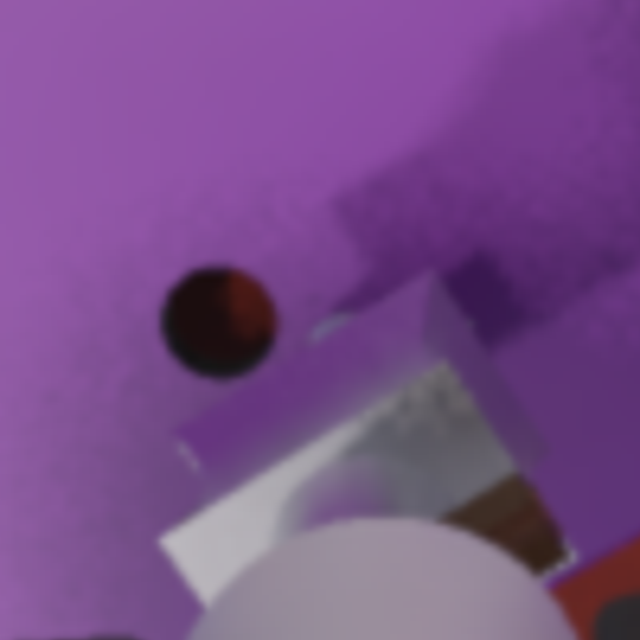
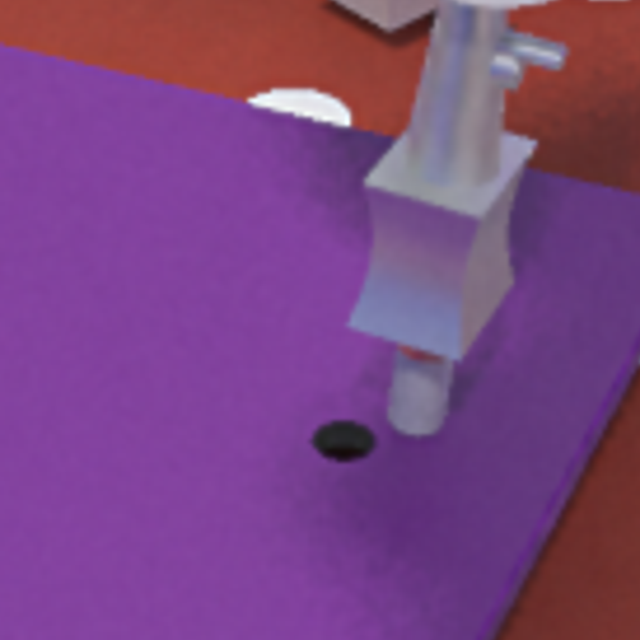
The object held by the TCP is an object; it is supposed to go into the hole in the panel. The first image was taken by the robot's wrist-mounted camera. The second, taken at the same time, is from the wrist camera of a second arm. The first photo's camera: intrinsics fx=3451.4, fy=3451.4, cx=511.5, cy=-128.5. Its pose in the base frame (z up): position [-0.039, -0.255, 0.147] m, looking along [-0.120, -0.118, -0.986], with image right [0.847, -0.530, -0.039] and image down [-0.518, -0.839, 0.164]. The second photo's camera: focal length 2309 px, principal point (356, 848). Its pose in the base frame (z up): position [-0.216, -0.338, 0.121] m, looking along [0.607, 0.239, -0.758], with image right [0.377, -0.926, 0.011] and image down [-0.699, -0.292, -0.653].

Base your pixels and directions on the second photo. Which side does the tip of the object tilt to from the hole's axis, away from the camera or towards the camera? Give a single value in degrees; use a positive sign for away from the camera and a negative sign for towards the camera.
-3.5
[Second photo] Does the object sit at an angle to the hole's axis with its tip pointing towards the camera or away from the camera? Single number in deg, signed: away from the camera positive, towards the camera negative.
-3.5
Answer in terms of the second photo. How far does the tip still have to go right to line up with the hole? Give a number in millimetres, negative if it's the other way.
-6
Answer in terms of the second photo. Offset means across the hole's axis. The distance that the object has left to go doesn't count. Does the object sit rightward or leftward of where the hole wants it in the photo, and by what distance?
Rightward, 6 mm
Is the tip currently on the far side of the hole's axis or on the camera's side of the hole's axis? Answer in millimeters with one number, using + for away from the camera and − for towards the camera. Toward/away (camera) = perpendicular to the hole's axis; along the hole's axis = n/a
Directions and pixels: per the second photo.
+2
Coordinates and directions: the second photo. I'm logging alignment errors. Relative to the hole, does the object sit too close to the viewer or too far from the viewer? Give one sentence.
It sits too far from the viewer.
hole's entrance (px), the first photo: (219, 322)
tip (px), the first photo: (355, 360)
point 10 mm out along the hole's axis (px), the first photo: (189, 393)
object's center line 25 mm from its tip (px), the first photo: (370, 565)
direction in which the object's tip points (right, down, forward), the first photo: [-0.07, -0.17, 0.98]
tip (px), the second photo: (415, 419)
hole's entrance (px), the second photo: (344, 440)
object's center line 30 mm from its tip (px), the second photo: (463, 78)
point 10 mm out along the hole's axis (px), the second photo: (344, 340)
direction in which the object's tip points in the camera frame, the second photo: [-0.10, 0.69, 0.71]
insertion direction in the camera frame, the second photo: [-0.01, 0.65, 0.76]
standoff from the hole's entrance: 0 mm
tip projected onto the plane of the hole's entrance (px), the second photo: (415, 423)
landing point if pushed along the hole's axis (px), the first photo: (356, 357)
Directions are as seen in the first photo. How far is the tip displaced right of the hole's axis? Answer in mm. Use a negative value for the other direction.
+6
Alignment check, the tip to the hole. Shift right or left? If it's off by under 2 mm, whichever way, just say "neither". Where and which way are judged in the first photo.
left
